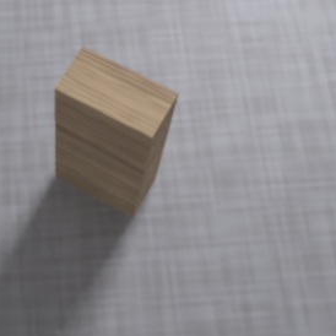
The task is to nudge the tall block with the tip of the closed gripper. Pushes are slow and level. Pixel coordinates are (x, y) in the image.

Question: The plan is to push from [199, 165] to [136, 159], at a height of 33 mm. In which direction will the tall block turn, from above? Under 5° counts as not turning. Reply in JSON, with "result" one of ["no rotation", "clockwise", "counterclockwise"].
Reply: {"result": "no rotation"}
